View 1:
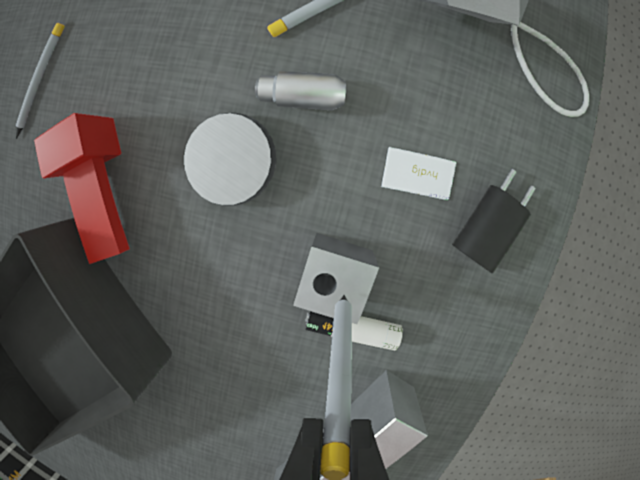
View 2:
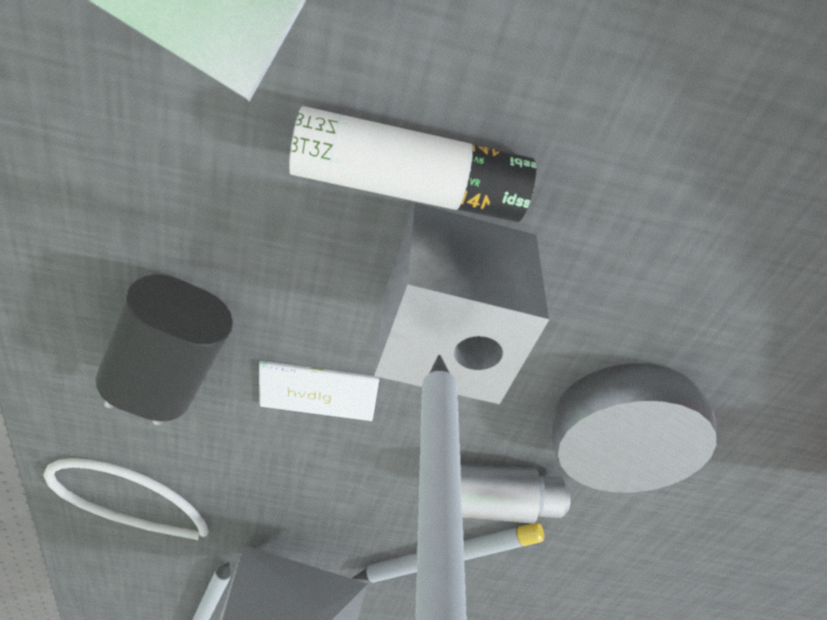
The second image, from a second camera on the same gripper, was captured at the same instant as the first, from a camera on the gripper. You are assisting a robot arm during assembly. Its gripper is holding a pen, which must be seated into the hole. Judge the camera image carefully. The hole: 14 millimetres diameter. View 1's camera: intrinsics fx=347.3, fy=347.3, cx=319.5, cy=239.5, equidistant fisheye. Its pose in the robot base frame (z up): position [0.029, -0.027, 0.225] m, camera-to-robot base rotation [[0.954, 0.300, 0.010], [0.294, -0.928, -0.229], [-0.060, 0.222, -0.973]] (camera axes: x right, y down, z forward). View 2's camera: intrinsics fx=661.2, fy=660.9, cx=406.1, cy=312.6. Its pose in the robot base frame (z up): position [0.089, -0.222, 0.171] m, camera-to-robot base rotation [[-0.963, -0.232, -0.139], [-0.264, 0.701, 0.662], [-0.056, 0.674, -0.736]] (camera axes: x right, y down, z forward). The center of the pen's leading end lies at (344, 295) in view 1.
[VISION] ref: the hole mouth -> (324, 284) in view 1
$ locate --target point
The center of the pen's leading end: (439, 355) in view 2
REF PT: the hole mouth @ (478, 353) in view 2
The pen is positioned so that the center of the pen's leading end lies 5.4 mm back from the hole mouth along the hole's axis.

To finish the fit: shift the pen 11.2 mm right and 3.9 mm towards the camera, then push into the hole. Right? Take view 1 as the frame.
No. That move goes the wrong way. Tilt the pen's tail end 9 deg towards the camera, pivoting on its leading end. Move the pen 11.2 mm left and 3.9 mm towards the camera. Then slide it straight in.
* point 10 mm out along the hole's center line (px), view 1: (323, 290)
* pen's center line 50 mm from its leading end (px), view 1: (341, 353)
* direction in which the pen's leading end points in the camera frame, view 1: [0.08, -0.37, 0.93]
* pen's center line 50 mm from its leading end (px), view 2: (440, 498)
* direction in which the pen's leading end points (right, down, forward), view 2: [0.04, -0.55, 0.83]
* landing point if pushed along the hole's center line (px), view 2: (439, 342)
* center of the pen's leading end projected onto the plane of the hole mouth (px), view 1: (343, 291)
